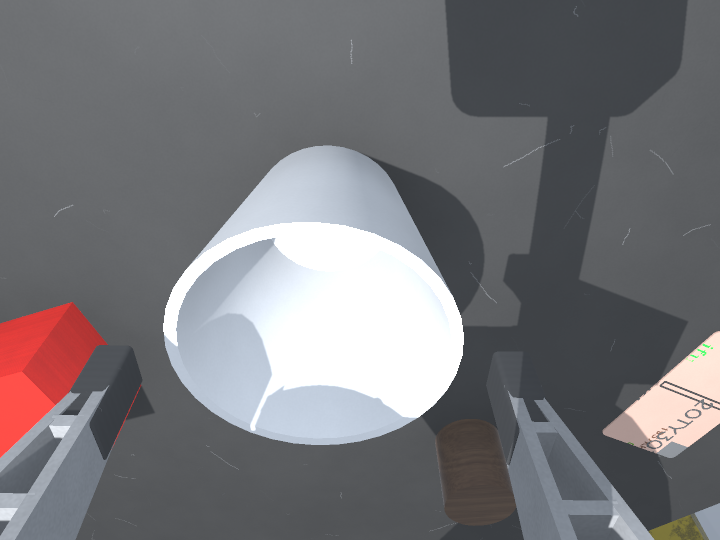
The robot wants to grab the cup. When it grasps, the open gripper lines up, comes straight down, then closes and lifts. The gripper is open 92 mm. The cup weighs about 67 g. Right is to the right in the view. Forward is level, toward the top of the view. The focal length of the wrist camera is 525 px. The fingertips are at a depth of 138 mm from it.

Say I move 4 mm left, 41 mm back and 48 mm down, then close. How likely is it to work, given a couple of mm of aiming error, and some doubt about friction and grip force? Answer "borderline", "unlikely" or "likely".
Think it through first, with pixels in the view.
Open fingertips: (198, 352) and (438, 355)
Their height above the table: 46 mm
Way in: clear.
The fingers overlap it by 36 mm from their tips.
They meet a corner or a slope.
That's too steep for friction to hold.
Answer: unlikely

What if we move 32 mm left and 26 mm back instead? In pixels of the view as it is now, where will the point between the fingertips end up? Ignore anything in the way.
(207, 430)

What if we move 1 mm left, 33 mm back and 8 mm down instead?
(319, 423)
